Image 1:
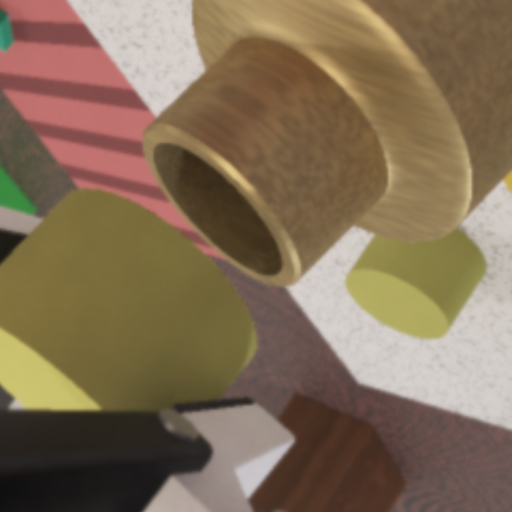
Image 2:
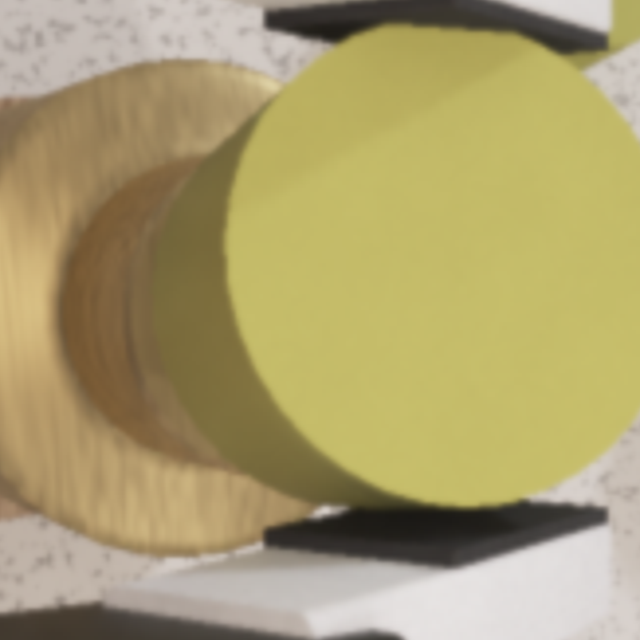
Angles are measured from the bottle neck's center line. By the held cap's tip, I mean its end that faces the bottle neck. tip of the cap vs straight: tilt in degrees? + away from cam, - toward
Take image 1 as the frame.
+10°
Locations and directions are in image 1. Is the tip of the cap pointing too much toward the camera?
No
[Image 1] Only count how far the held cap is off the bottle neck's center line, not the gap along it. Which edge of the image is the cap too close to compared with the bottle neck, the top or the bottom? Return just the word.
bottom
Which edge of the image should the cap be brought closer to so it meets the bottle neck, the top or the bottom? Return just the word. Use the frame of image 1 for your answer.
top
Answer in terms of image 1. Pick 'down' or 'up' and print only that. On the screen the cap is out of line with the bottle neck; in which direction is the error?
down
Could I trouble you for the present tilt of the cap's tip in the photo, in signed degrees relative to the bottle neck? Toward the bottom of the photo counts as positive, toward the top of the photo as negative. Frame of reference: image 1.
-4°
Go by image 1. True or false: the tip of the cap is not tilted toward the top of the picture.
False
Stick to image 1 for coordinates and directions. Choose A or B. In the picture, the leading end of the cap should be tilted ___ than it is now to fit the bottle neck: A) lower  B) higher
A
